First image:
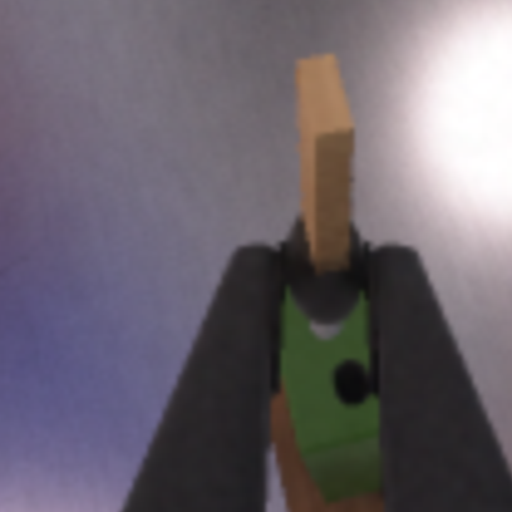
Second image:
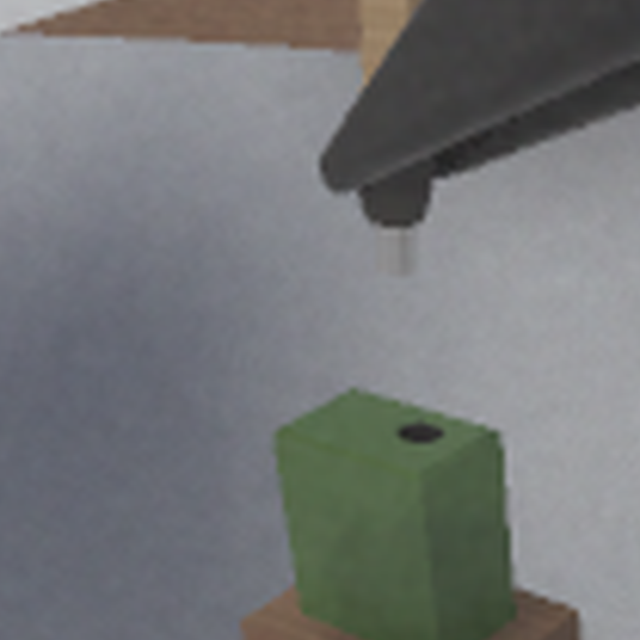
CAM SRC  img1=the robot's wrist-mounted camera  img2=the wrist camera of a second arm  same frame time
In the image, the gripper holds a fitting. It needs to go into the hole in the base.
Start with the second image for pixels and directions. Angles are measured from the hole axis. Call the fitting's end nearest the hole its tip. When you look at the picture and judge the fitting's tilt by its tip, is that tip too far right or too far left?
The tip is too far left.

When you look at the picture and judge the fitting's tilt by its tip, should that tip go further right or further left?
The tip should go further right.

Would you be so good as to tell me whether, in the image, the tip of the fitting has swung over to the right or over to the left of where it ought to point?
It has swung 5° over to the left.

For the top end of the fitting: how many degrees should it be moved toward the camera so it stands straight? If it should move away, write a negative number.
+5°
